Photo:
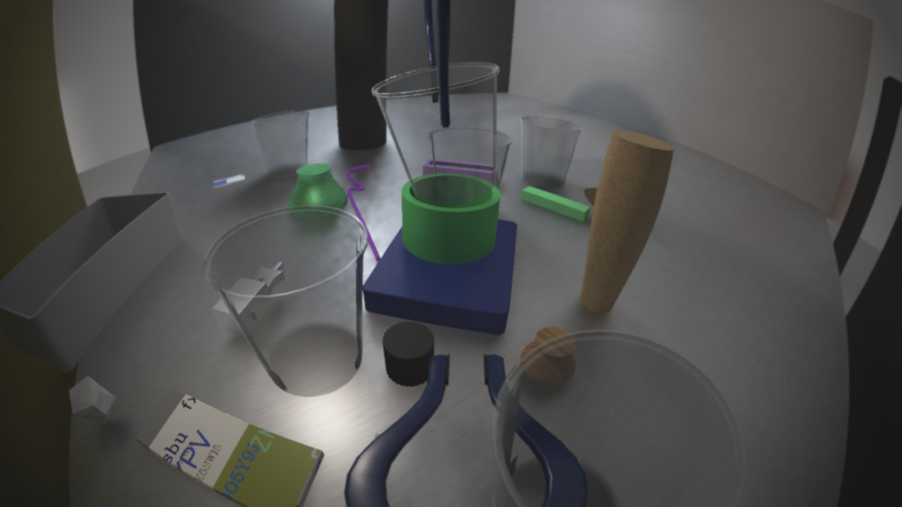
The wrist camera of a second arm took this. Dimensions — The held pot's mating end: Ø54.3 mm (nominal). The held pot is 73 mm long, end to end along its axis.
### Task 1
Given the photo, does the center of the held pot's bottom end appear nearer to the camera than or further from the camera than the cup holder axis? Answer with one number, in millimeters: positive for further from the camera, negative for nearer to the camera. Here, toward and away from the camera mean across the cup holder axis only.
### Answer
-5
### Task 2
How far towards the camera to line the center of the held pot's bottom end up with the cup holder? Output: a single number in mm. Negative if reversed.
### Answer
-5
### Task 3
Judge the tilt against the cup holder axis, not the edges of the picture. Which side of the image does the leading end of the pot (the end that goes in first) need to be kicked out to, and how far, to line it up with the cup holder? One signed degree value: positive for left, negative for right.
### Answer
11.8°
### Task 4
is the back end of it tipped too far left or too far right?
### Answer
left
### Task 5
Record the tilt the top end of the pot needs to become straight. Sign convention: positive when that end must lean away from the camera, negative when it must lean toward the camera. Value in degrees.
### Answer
6.3°
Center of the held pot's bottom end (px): (454, 184)
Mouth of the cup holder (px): (451, 190)
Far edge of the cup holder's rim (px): (452, 175)
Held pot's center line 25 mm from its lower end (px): (448, 149)
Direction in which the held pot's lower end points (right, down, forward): [0.16, 0.77, 0.62]
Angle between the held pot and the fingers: 8.2°
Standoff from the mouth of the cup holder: 6 mm
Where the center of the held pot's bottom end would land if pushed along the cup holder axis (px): (454, 193)
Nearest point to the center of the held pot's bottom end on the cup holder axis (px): (451, 181)
